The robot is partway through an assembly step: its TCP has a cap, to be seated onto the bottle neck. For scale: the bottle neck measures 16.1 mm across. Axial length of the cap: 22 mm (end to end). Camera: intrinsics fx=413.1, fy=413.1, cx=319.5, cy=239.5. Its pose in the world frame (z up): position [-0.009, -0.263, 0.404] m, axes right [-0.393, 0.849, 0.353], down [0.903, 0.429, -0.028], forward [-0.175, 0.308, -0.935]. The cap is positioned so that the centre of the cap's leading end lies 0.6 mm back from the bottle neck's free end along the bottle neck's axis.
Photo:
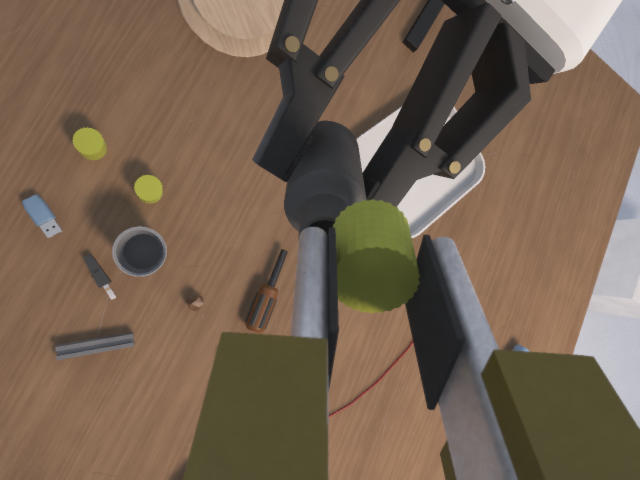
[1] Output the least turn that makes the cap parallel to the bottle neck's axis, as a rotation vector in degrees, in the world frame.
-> [-1, -1, 1]
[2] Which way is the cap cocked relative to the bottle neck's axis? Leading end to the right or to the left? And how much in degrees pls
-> right, 2°
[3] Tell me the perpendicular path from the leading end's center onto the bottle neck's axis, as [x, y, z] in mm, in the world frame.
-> [6.9, -10.0, -6.5]
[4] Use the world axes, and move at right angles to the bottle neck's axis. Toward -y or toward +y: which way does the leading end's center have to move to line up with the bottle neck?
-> -y
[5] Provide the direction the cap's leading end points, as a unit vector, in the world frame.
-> [-0.70, 0.03, -0.71]
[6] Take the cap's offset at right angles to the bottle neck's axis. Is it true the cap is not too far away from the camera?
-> Yes
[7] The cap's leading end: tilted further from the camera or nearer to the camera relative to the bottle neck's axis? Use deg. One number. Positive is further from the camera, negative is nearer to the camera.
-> 0
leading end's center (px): (370, 232)
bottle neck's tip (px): (325, 238)
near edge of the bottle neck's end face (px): (322, 216)
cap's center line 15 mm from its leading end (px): (373, 264)
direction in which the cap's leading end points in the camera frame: [0.05, -0.60, 0.80]
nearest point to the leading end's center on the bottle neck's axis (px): (325, 239)
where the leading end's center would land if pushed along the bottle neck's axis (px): (370, 231)
